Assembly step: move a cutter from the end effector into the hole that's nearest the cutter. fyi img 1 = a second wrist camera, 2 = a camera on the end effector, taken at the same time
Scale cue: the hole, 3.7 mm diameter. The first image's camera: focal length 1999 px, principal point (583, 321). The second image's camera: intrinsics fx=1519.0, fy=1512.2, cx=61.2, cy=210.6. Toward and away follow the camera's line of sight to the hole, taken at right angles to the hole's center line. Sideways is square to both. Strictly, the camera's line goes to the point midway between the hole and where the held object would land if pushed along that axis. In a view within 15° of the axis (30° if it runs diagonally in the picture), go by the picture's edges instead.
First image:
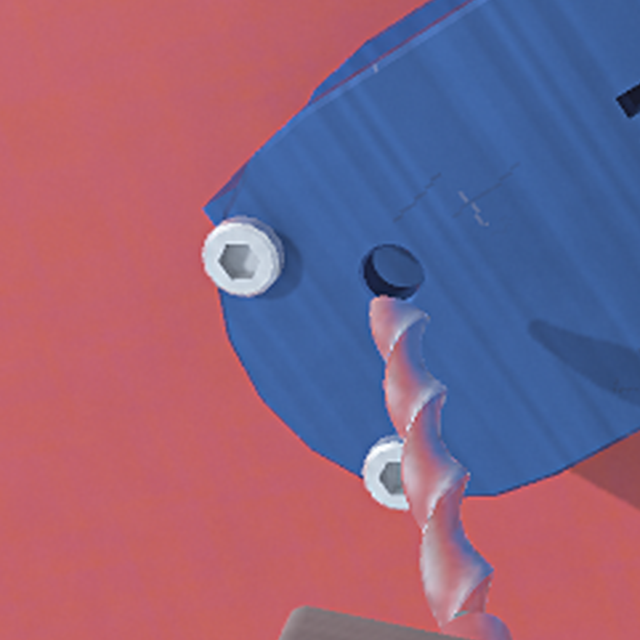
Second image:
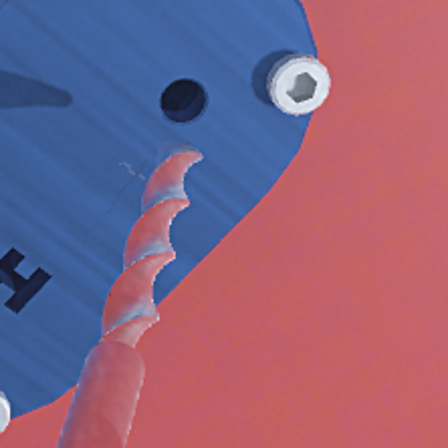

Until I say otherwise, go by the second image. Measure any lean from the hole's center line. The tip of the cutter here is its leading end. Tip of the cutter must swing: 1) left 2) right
1
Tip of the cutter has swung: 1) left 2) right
2
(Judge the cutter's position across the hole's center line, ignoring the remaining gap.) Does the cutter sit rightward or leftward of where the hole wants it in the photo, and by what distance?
Leftward, 2.2 mm
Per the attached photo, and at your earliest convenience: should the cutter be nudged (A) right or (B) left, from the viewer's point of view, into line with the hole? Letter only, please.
A
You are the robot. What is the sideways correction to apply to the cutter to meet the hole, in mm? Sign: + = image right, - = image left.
+2.2 mm
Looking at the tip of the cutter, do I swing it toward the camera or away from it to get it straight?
Toward
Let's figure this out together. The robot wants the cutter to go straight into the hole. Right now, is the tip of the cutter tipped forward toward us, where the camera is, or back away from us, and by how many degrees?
Back away from us, 10 degrees.
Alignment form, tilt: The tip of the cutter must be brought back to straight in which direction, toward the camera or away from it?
The tip must be brought back 10° toward the camera.
